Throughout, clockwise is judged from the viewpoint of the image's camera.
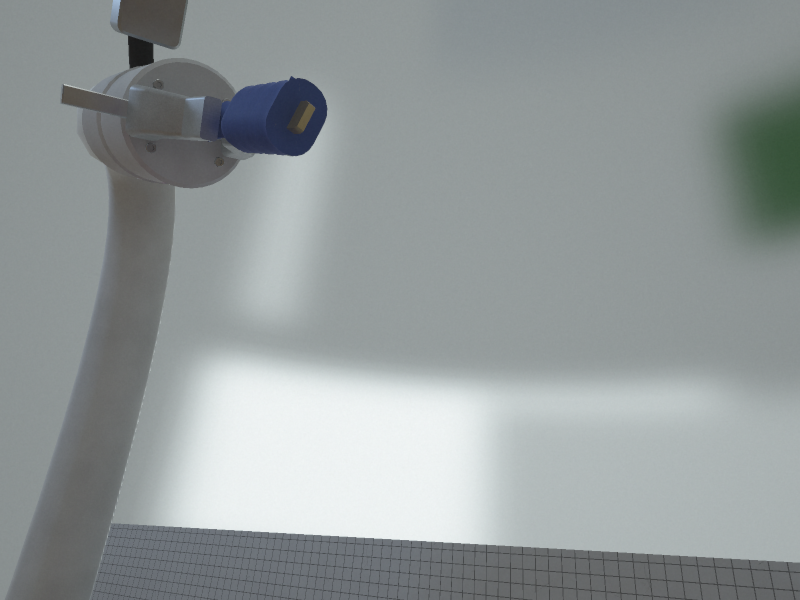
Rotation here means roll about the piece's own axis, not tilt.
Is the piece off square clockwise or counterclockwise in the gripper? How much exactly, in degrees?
21° clockwise
